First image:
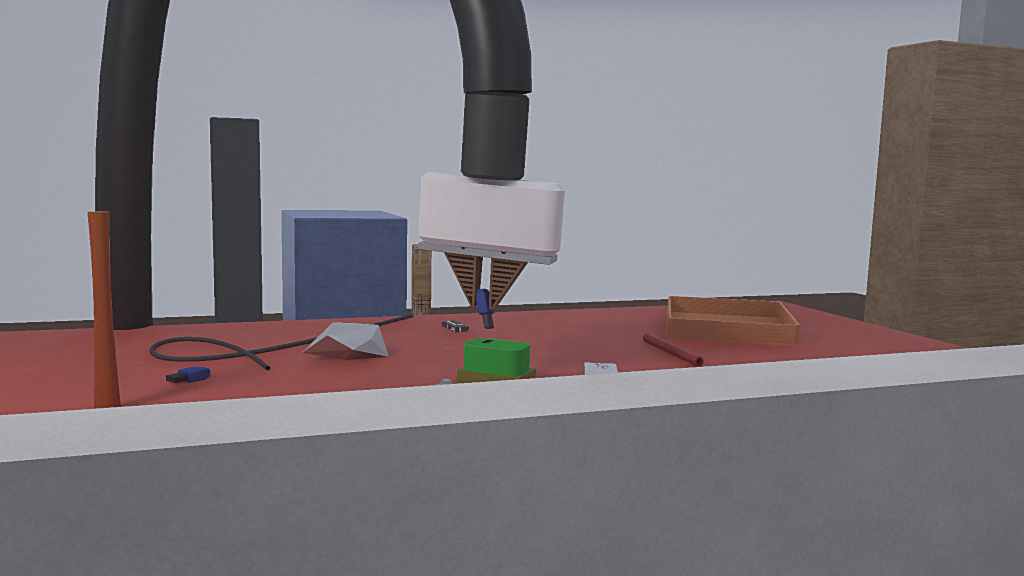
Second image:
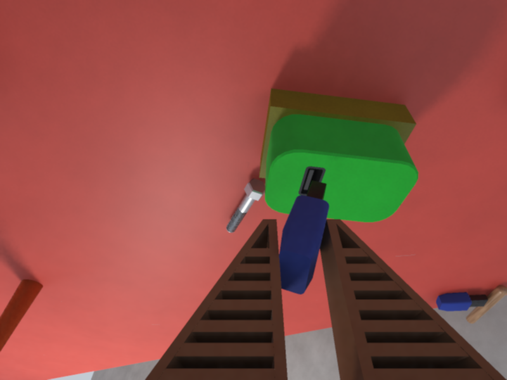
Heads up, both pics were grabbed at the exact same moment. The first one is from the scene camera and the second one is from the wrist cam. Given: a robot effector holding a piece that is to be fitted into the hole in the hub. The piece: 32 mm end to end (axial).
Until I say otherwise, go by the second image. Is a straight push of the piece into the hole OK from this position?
No. Swing the piece's tail end 13° right and 17° away from the camera, pivoting on its tip. Turn it 6° clockwise, as seen from its tail end. Move the piece 1.0 mm left and 3.1 mm away from the camera. Then slide it straight in.
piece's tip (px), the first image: (489, 328)
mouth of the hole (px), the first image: (487, 341)
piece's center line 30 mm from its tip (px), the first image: (482, 292)
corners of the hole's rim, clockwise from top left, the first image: (481, 342), (487, 339), (493, 340), (487, 343)
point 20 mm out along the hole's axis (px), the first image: (488, 317)
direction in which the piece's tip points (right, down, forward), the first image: [0.18, 0.97, -0.16]
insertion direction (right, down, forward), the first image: [-0.03, 0.99, 0.15]
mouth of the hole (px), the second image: (311, 182)
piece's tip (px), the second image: (316, 197)
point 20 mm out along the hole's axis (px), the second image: (316, 229)
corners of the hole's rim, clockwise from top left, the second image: (308, 167), (323, 169), (314, 195), (300, 193)
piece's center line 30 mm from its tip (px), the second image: (294, 266)
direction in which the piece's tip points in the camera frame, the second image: [0.34, -0.50, 0.80]
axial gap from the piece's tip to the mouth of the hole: 10.3 mm
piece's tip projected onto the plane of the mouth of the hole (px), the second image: (313, 175)
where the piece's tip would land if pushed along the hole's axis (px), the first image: (489, 340)
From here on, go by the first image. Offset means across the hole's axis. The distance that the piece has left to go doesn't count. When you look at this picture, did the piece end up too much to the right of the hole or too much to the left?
right
